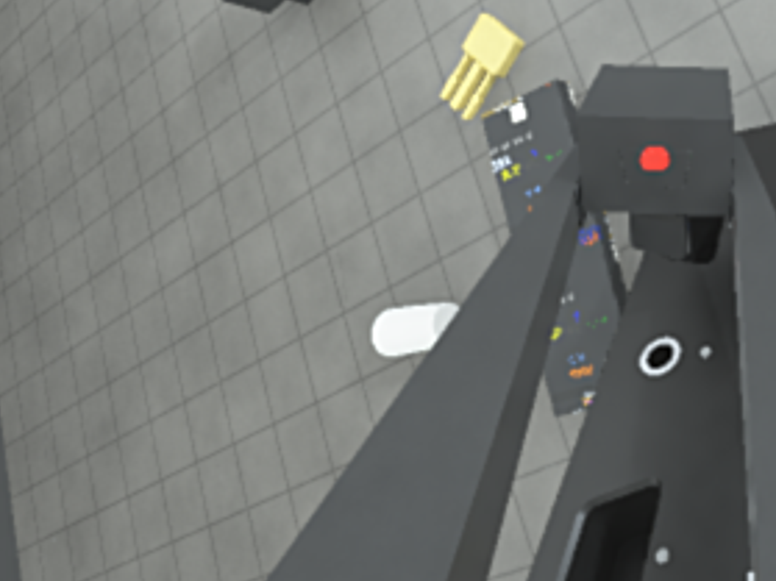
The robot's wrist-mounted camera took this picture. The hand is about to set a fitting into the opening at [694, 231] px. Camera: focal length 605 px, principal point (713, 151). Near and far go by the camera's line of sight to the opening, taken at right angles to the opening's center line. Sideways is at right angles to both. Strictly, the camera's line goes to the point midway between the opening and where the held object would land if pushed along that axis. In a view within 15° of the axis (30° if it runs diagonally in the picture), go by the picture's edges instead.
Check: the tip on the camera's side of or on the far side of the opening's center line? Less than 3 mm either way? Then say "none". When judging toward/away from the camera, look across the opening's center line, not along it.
Camera's side
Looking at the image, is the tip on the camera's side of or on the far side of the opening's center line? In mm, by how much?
11.1 mm to the camera's side
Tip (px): (661, 232)
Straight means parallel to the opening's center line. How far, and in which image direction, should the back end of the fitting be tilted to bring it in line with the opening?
24° to the left
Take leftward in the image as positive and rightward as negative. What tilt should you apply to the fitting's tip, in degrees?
-24°
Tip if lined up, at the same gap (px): (675, 195)
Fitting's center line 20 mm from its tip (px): (660, 158)
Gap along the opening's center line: 13.3 mm
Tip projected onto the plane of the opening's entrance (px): (682, 269)
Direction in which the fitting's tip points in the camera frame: [-0.04, 0.90, 0.44]
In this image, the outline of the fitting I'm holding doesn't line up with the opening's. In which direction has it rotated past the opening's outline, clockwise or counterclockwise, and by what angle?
Counterclockwise, 13°.
